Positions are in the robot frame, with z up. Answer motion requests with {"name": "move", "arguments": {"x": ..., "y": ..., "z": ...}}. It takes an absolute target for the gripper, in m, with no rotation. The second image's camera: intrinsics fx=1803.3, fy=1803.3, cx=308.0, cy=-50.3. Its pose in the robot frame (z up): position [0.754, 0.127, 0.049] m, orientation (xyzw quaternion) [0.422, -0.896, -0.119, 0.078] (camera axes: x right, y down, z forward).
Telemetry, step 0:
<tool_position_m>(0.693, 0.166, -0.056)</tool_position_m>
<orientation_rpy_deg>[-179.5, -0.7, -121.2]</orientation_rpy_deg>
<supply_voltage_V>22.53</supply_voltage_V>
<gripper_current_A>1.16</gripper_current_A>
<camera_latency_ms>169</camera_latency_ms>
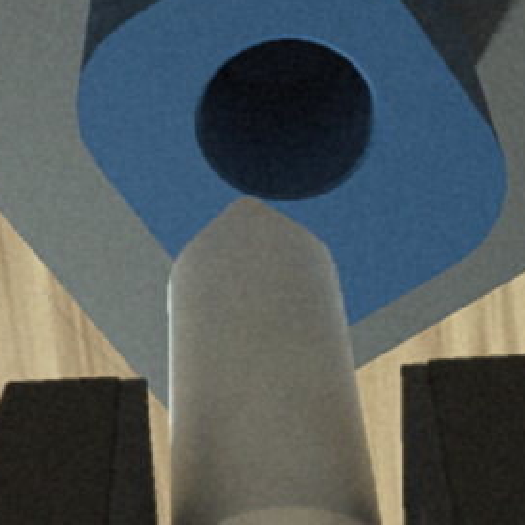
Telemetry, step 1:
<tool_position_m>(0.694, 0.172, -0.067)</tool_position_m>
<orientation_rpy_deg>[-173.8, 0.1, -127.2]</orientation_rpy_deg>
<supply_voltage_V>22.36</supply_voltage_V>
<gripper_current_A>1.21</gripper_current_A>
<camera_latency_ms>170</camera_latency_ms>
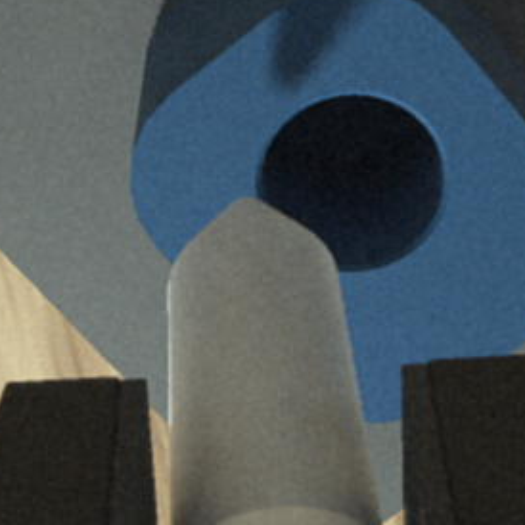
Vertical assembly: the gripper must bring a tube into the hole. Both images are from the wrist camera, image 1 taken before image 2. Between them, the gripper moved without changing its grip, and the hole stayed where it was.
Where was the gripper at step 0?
(0.693, 0.166, -0.056)
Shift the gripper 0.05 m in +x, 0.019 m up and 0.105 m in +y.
{"name": "move", "arguments": {"x": 0.744, "y": 0.277, "z": -0.048}}
